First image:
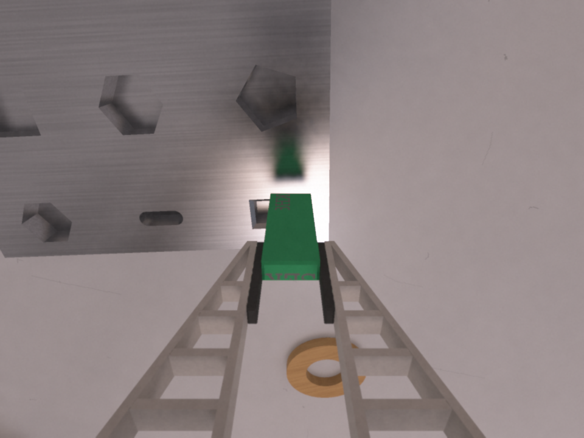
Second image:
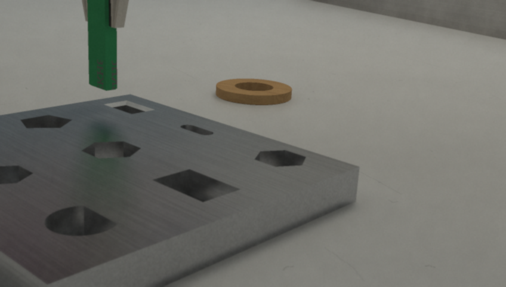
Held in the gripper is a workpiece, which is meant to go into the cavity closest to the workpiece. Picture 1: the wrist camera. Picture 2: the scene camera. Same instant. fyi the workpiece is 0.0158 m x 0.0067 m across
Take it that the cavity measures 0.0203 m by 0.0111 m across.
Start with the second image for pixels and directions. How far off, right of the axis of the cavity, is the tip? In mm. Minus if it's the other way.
-13.1
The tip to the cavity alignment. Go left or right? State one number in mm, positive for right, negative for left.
13.1
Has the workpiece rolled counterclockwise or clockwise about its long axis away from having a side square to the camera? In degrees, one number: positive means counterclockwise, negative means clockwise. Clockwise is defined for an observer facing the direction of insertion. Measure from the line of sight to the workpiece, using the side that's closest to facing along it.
32
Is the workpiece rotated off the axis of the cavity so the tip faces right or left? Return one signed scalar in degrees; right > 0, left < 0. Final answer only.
0
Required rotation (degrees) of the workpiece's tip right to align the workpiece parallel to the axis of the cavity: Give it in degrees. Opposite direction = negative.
0
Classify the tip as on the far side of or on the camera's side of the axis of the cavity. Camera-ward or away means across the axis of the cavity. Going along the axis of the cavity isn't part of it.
Camera's side
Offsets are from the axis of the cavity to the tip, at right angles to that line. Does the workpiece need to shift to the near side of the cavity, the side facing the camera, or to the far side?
far
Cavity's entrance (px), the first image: x=277, y=213
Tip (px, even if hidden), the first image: x=290, y=199
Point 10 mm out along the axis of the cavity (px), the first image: x=276, y=225
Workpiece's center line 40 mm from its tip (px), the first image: x=290, y=259
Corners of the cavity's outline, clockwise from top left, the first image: x=253, y=203, x=300, y=201, x=300, y=223, x=255, y=225
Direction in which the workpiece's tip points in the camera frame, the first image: [0.00, -0.48, 0.88]
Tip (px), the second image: x=102, y=87
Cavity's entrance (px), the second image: x=129, y=107
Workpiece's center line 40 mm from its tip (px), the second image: x=101, y=7
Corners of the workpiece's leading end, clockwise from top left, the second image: x=91, y=85, x=99, y=84, x=115, y=89, x=106, y=90
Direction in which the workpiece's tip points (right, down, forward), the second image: [-0.05, 0.95, 0.30]
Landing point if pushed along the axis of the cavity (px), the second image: x=103, y=107
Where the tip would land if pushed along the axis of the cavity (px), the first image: x=290, y=189
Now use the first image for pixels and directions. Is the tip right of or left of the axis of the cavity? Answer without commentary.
Right
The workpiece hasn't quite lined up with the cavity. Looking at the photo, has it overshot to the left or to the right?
It has overshot to the right.
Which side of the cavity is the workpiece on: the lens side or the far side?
the lens side
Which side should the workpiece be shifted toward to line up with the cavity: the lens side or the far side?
the far side
